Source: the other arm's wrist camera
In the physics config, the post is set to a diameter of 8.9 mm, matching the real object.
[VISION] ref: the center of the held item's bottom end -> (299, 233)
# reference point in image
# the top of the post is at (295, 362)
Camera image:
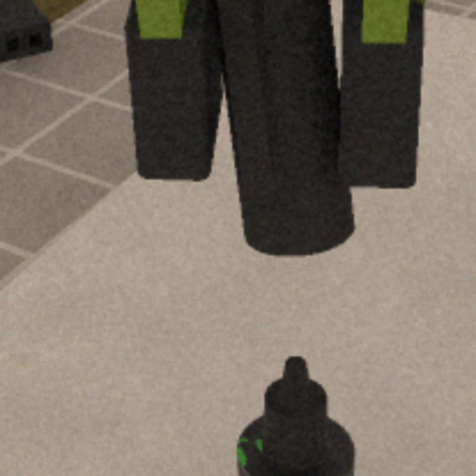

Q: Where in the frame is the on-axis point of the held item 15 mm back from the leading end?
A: (285, 120)
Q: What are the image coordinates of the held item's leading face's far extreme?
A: (300, 211)
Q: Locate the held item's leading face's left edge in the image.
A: (245, 238)
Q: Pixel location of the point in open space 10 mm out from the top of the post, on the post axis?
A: (296, 299)
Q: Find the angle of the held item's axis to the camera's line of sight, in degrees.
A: 66
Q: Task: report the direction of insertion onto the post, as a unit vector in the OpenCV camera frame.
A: [0.06, 0.87, 0.49]
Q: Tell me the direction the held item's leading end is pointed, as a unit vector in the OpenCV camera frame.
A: [0.15, 0.94, 0.31]
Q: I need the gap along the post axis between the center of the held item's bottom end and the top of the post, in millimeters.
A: 17
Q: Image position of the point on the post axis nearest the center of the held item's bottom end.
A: (296, 255)
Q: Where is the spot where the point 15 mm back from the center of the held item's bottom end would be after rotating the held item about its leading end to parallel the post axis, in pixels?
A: (300, 129)
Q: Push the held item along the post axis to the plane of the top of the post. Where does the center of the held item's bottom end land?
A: (299, 339)
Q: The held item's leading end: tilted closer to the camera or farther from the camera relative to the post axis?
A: Closer
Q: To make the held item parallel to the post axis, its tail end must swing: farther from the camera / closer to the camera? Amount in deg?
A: 10° closer
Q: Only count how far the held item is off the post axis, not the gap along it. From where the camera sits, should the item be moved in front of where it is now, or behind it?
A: in front
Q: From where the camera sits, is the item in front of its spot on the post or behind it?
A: behind
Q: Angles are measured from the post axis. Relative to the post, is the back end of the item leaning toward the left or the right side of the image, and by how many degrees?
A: Toward the left side, 7 degrees
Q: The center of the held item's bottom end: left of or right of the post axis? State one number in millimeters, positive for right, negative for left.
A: 0
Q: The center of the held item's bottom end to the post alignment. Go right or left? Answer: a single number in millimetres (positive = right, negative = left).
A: 0
